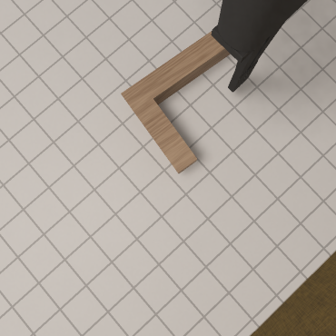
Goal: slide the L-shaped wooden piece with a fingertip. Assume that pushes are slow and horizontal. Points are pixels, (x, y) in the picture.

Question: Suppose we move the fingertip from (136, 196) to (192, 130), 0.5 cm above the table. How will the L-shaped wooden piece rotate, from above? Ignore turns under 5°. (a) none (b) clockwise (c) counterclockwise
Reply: c
